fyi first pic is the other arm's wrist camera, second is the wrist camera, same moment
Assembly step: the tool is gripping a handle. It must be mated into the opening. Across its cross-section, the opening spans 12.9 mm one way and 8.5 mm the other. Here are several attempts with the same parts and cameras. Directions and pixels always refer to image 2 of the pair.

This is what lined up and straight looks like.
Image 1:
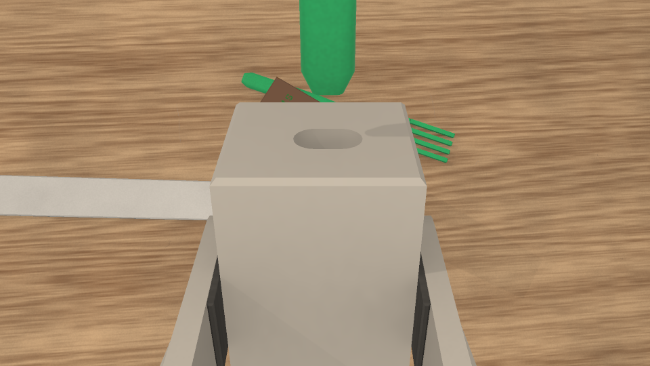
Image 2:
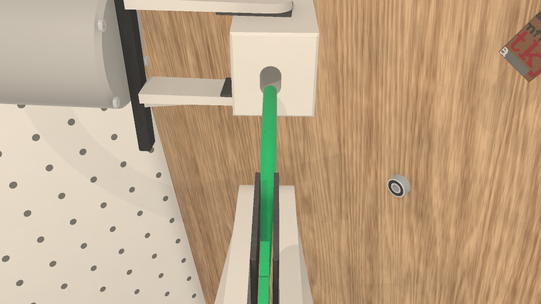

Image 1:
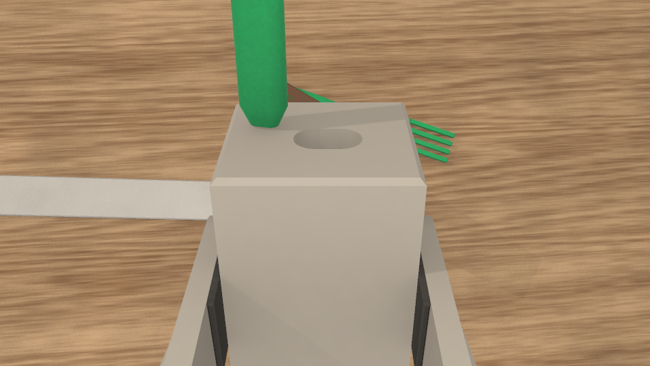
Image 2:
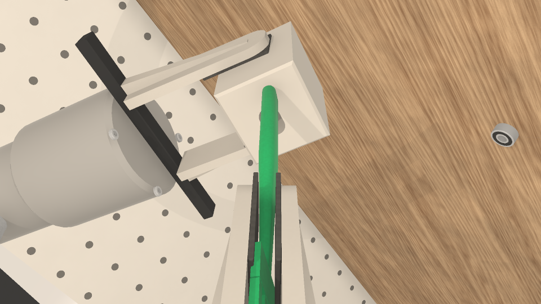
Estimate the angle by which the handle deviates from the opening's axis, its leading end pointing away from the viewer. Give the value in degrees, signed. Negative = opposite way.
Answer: 0
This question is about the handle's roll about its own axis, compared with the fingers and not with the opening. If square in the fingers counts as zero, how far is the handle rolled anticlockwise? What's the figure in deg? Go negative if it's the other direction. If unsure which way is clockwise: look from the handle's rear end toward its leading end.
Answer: 12
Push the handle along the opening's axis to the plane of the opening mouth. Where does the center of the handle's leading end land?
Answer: [270, 91]

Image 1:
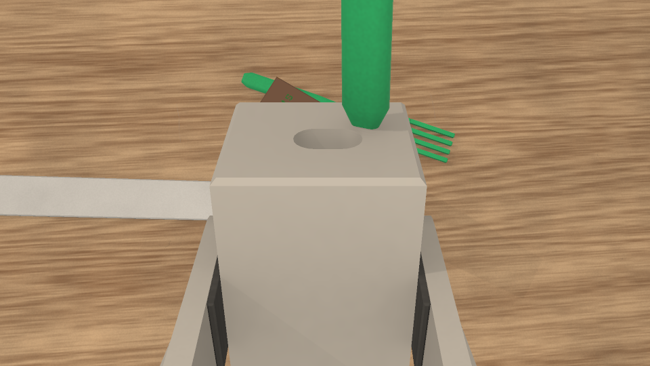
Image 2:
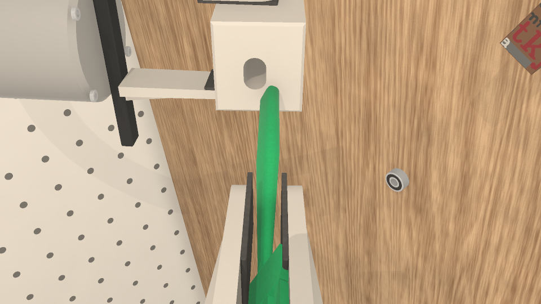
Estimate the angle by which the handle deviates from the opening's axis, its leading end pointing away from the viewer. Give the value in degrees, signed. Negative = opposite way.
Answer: 1
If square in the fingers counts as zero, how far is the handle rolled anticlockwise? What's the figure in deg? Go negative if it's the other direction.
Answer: -28
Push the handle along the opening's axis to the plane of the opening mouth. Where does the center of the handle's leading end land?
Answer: [269, 91]

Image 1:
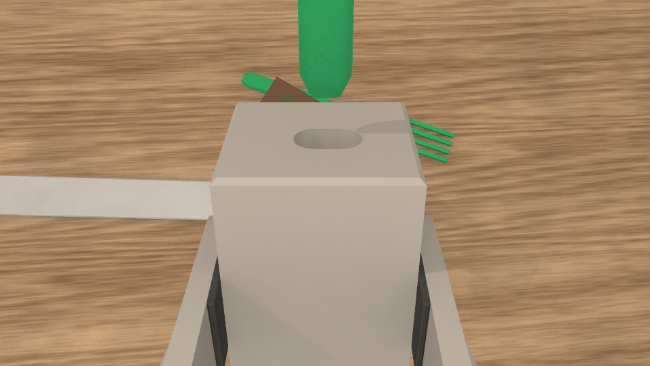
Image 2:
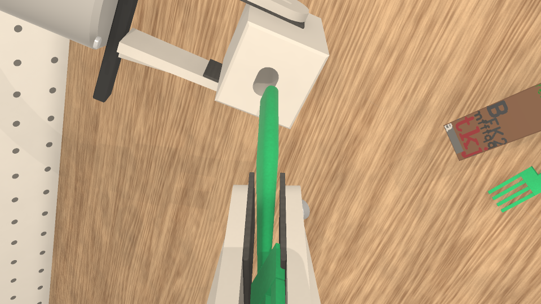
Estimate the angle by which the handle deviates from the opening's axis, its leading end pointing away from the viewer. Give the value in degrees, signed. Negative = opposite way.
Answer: 0
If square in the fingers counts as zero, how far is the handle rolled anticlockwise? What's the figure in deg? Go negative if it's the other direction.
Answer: -23
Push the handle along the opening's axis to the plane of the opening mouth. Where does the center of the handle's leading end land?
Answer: [269, 82]
